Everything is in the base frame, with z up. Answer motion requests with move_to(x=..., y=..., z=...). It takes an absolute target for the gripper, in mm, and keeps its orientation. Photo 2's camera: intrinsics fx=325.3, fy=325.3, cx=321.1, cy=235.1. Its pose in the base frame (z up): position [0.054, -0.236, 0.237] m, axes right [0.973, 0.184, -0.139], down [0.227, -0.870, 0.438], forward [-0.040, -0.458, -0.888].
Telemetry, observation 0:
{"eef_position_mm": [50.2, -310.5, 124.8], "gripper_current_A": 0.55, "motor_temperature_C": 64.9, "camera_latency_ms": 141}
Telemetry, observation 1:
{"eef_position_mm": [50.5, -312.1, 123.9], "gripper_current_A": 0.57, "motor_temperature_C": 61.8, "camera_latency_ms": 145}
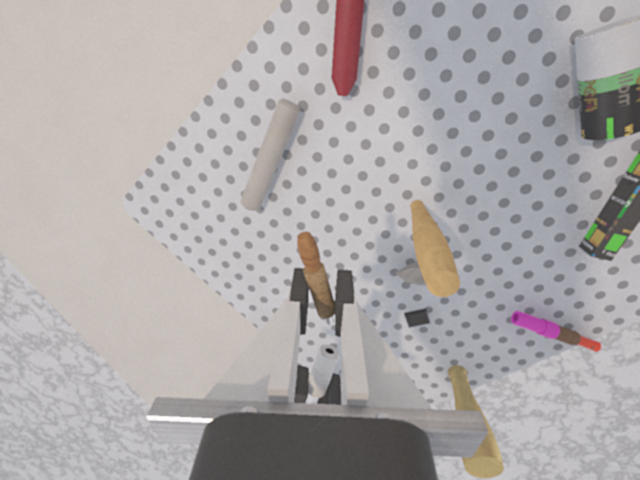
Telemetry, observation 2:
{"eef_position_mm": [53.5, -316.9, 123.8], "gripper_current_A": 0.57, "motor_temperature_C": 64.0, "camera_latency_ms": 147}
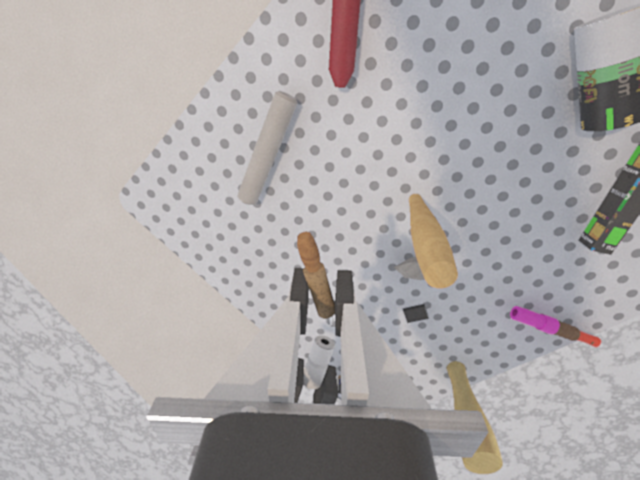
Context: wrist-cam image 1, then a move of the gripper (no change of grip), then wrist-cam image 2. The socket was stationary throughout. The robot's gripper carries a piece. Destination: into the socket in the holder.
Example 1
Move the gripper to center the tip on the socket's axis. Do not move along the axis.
move_to(x=53.7, y=-316.6, z=125.6)
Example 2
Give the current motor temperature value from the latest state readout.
64.0 C
